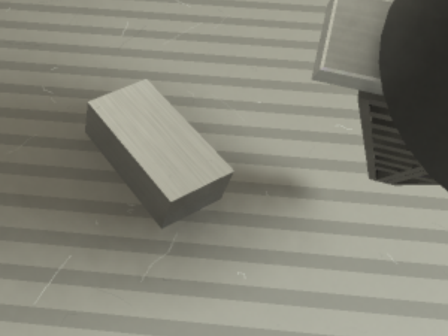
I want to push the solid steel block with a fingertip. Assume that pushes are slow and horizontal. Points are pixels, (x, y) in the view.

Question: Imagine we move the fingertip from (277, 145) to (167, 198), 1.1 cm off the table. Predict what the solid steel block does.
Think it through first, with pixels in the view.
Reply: In the view, it goes mostly left.
The center of mass is at (153, 149). Projected to the push's height, it's at (154, 145).
The push's line passes below the center of mass.
Pushing left, below the center of mass, turns it clockwise.
Answer: It slides, and turns clockwise by about 50° (seen from above).
